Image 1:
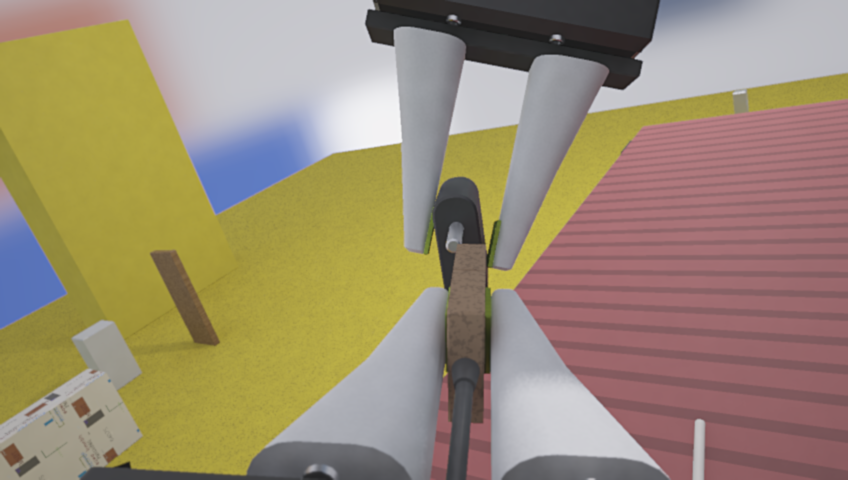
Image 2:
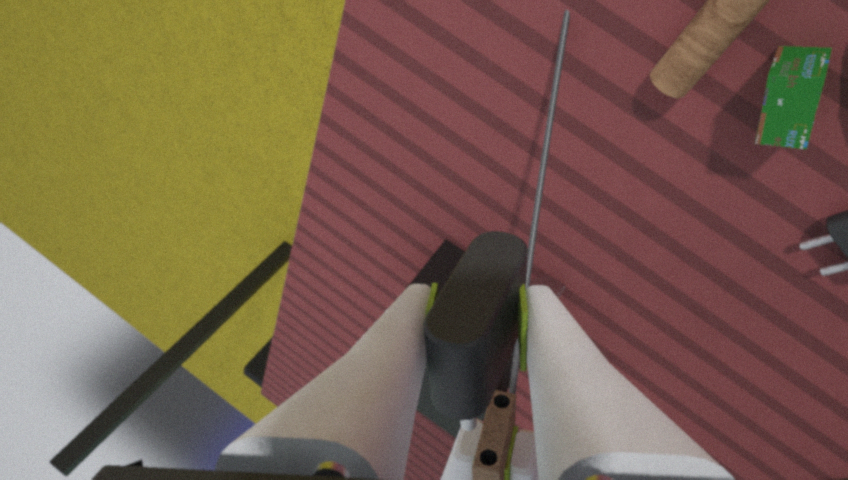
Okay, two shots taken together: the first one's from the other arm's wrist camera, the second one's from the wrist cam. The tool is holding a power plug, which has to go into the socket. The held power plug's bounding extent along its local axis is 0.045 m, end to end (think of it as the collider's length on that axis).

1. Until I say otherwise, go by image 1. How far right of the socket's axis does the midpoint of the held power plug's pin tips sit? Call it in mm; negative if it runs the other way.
-4.2
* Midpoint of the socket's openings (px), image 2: [495, 428]
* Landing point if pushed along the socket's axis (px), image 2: [481, 421]
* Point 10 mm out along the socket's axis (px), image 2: [495, 407]
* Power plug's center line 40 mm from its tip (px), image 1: [463, 233]
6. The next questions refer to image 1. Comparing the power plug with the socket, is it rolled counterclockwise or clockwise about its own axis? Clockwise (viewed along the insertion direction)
Clockwise
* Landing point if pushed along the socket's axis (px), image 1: [455, 292]
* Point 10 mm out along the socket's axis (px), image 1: [472, 275]
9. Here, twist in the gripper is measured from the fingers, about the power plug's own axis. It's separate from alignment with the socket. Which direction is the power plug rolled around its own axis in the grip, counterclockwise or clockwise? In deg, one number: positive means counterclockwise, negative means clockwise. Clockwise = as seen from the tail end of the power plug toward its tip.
-19
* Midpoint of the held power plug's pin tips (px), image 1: [458, 276]
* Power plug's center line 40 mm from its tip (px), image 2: [479, 295]
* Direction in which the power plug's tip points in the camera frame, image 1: [-0.11, 0.33, -0.94]
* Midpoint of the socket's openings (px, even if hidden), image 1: [471, 289]
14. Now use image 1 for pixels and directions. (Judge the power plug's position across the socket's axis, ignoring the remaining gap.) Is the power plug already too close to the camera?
No
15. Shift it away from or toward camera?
Toward
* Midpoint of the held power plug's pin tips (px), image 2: [481, 397]
